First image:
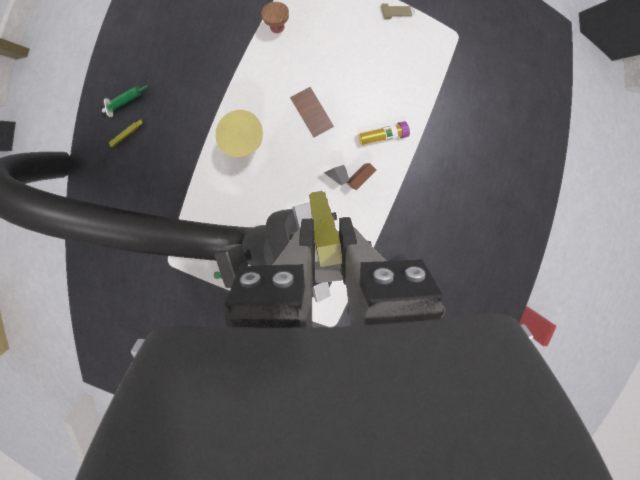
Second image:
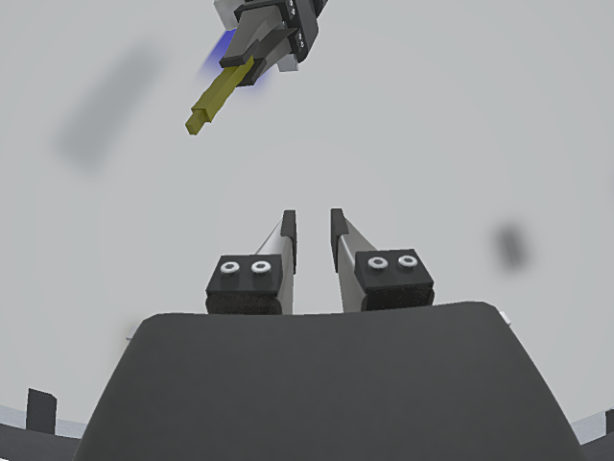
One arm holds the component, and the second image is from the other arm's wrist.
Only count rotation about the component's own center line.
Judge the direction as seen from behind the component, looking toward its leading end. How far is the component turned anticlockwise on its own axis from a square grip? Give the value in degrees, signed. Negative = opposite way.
+7
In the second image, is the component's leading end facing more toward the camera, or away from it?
toward
